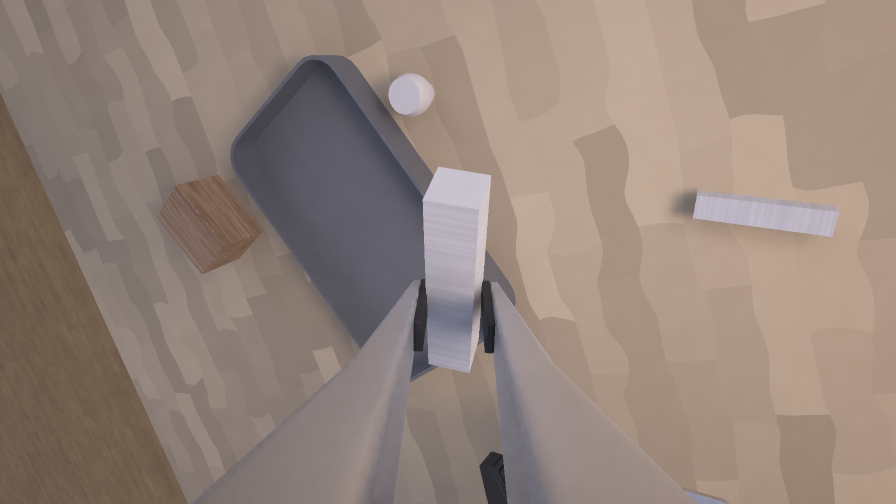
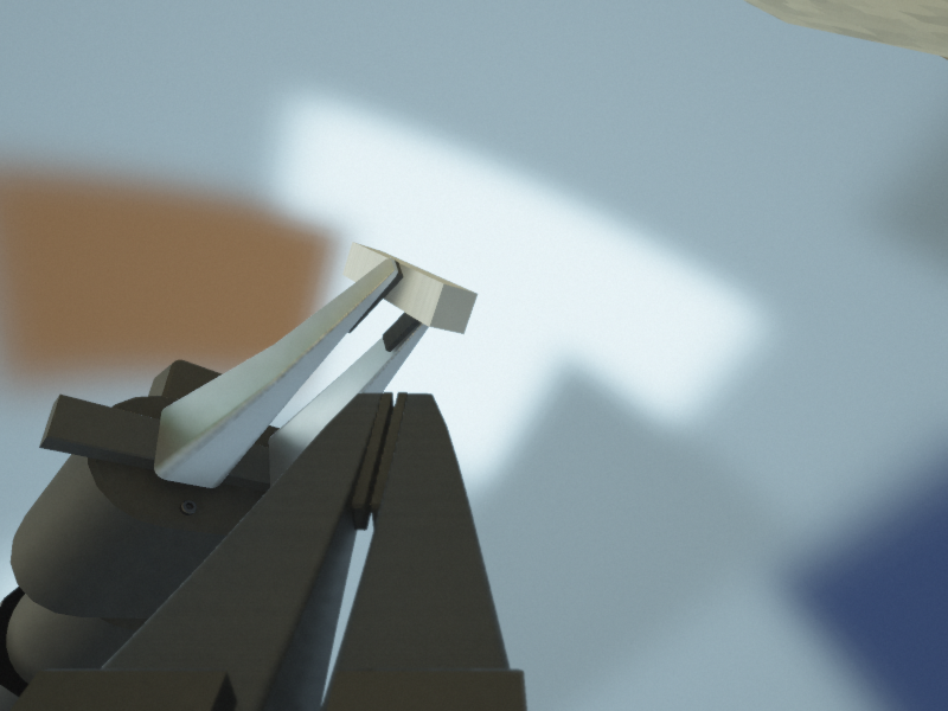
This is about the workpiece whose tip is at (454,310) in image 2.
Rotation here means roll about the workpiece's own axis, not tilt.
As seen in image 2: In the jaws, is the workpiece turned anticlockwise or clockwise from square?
anticlockwise

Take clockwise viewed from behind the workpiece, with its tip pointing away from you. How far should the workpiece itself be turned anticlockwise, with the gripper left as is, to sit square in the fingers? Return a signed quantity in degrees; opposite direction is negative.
+13.4

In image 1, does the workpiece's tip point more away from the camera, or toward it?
away

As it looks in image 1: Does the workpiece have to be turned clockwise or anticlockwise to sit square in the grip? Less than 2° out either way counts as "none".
anticlockwise

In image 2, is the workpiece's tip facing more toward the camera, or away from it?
toward

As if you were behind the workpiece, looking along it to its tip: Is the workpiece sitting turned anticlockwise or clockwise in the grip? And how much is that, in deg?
clockwise, 13.4°
